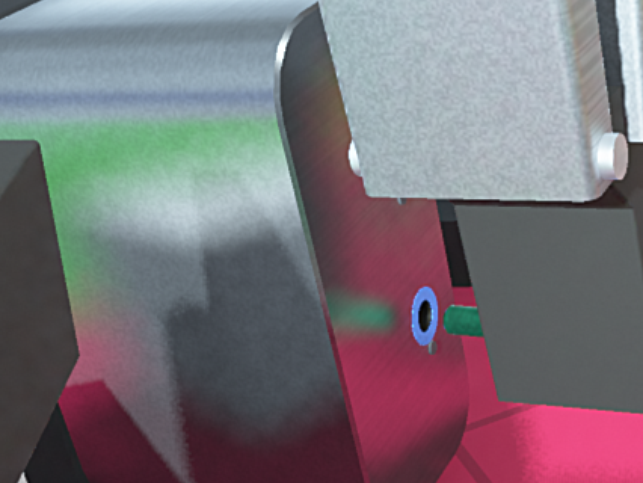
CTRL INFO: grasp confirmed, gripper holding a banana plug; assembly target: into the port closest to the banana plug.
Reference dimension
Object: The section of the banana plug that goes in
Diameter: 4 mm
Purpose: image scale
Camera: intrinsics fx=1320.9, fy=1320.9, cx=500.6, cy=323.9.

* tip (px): [447, 319]
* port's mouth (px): [424, 316]
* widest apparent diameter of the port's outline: 33 px
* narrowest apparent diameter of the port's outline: 14 px
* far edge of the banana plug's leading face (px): [452, 319]
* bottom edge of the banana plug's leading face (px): [446, 329]
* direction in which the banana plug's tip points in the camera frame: [-0.89, -0.08, 0.44]
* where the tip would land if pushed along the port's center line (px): [420, 317]
